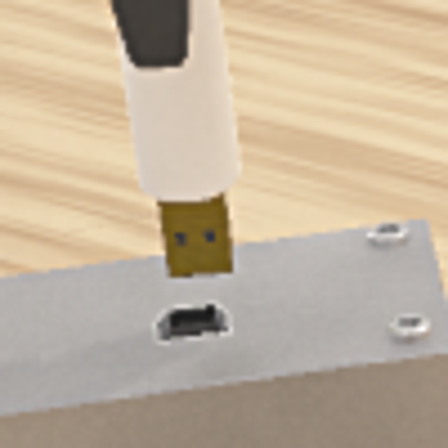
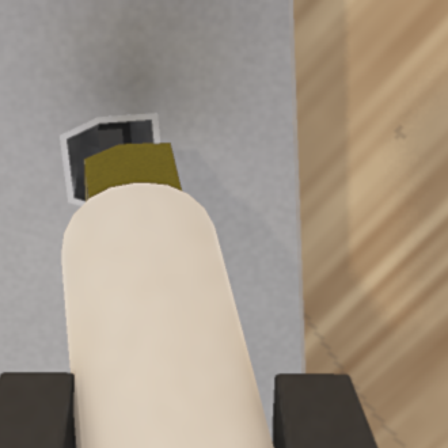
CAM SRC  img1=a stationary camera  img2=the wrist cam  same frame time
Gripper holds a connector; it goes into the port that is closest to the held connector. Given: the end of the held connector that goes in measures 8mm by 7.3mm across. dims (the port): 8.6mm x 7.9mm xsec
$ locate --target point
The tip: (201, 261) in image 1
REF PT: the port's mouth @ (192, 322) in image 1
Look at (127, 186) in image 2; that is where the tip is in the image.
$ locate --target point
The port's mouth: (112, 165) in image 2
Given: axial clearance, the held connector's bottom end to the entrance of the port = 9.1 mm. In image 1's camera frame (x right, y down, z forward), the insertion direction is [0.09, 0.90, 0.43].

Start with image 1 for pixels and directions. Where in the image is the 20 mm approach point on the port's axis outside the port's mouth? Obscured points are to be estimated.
(170, 177)
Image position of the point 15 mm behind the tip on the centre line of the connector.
(187, 156)
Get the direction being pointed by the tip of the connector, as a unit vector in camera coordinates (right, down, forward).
[0.07, 0.85, 0.52]
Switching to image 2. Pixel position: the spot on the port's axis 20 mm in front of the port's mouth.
(103, 275)
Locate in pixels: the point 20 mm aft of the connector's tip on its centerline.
(147, 303)
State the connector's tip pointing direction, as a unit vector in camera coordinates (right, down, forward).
[-0.09, -0.55, 0.83]
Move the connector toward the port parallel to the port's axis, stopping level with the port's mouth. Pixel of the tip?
(130, 140)
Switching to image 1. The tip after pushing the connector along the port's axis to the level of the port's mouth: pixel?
(211, 326)
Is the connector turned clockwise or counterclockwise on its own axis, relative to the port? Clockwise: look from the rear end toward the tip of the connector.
clockwise
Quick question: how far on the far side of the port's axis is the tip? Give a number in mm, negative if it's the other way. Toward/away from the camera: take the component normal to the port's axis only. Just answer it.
-2
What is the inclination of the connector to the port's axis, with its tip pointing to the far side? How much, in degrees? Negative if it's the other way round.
6
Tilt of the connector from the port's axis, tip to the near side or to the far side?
far side
